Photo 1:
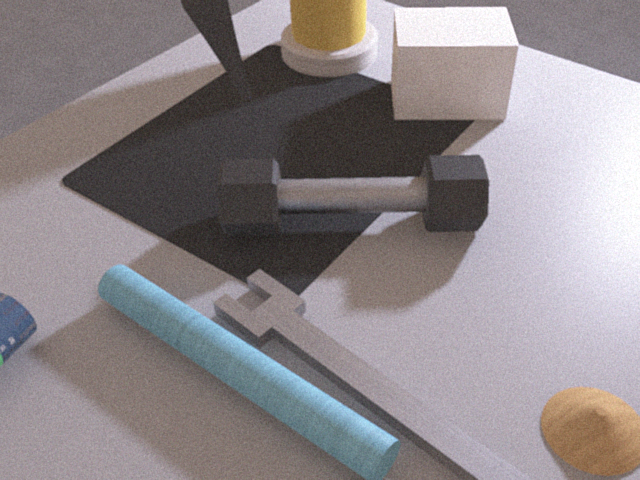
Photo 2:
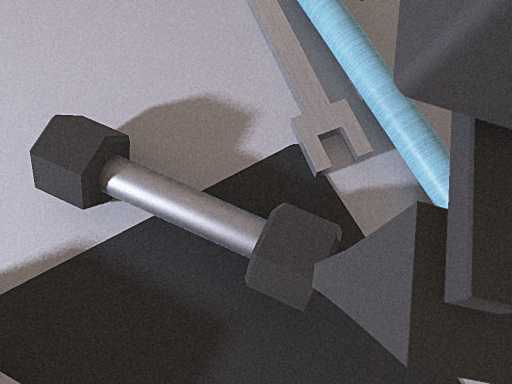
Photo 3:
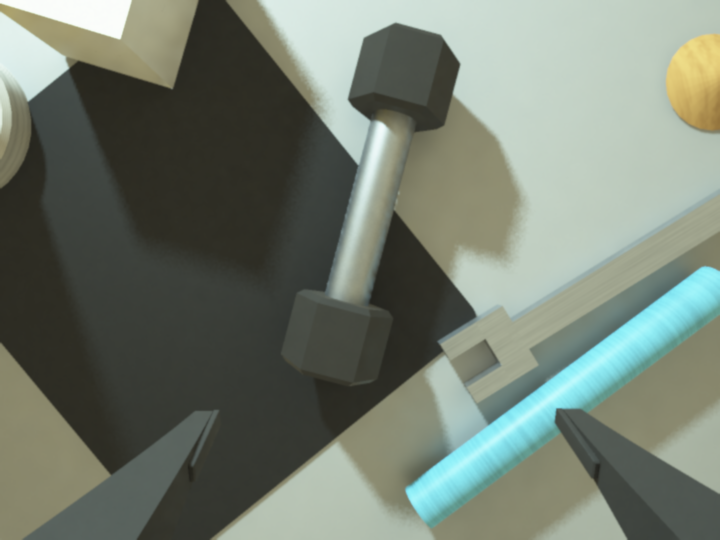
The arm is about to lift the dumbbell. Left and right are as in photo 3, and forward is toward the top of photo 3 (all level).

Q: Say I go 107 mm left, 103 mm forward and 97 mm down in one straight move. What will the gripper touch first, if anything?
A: Nothing
